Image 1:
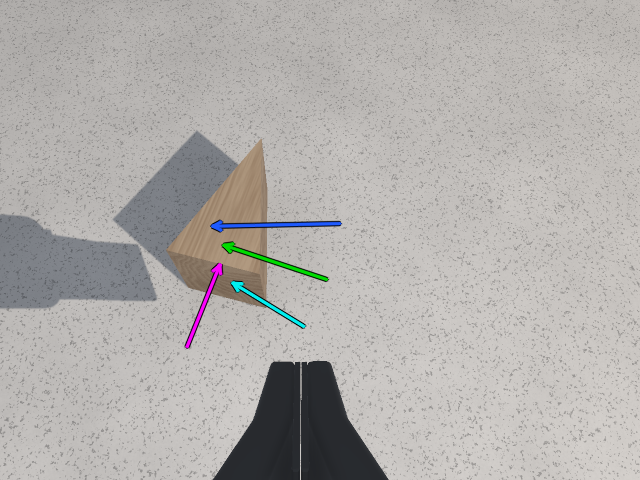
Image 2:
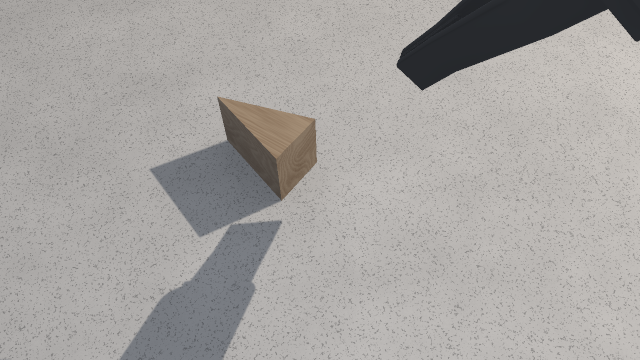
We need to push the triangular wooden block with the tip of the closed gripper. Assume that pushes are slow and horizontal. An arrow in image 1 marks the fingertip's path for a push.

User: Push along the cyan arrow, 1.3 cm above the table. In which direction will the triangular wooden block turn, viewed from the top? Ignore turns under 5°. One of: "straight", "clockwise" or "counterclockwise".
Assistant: clockwise

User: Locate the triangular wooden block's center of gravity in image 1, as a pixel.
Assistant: (236, 239)
